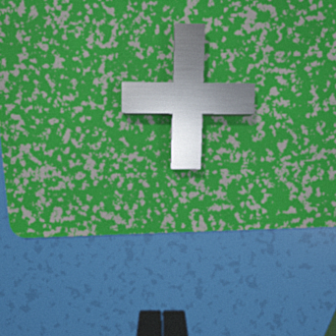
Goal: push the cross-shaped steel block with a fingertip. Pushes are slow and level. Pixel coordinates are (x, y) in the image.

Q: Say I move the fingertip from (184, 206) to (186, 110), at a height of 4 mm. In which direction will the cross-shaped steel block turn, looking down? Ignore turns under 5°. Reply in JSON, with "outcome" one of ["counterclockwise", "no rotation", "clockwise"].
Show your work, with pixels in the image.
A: In the image, it goes mostly up.
The center of mass is at (187, 99).
The push's line passes through the center of mass.
Pushing up, through the center of mass, slides it with almost no turn.
Answer: {"outcome": "no rotation"}
